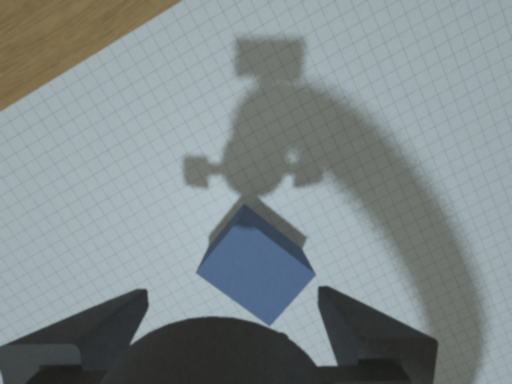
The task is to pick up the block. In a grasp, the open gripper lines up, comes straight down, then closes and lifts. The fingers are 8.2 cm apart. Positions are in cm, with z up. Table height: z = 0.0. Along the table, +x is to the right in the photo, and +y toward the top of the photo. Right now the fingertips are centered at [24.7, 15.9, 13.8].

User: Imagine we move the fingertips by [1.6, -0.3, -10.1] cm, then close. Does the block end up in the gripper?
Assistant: No

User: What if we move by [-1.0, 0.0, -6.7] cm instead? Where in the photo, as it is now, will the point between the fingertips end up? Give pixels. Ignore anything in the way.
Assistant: [228, 244]

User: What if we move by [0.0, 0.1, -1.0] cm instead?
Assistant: [234, 283]
